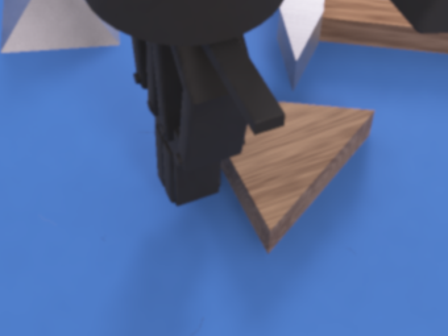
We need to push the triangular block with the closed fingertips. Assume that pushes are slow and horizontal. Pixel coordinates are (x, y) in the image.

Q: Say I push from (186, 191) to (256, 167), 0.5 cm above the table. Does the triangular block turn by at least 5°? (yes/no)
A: no

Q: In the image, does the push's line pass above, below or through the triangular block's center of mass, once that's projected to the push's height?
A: Through it

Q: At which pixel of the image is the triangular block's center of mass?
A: (278, 154)

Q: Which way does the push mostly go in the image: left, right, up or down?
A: right
